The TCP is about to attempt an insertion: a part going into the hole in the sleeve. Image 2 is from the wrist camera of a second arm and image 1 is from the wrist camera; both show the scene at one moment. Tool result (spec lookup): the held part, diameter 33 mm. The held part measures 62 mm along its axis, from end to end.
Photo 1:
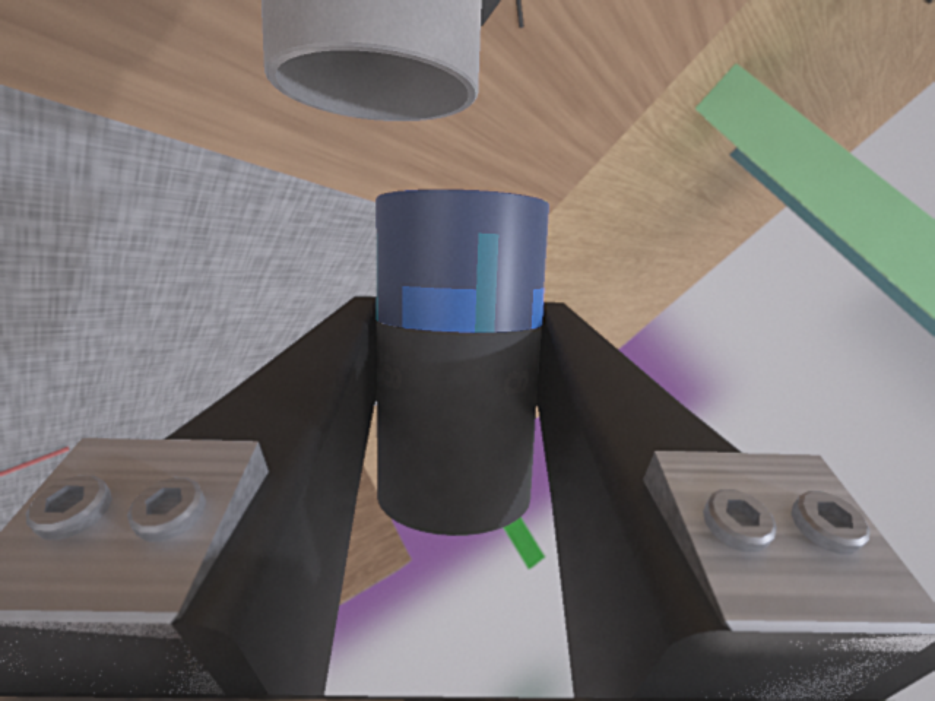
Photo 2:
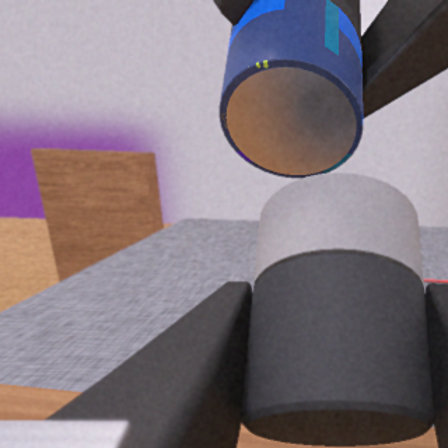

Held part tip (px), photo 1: (462, 201)
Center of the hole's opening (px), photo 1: (375, 91)
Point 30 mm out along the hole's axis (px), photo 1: (376, 257)
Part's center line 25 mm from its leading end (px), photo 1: (459, 329)
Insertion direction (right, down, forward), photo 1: [0.03, -0.98, -0.19]
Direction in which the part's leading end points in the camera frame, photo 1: [0.03, -0.98, -0.19]
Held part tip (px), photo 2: (292, 128)
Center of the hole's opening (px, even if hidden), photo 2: (338, 228)
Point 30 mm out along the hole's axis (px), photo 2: (339, 136)
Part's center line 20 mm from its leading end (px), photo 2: (295, 69)
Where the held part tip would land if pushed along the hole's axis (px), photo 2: (288, 192)
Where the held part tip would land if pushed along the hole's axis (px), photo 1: (466, 95)

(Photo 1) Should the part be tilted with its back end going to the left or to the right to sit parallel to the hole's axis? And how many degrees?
0°

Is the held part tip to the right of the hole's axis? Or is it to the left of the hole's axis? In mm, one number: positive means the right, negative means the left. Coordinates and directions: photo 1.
16.6

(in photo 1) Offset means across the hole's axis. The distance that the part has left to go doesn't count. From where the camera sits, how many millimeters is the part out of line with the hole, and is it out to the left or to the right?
16.6 mm, to the right
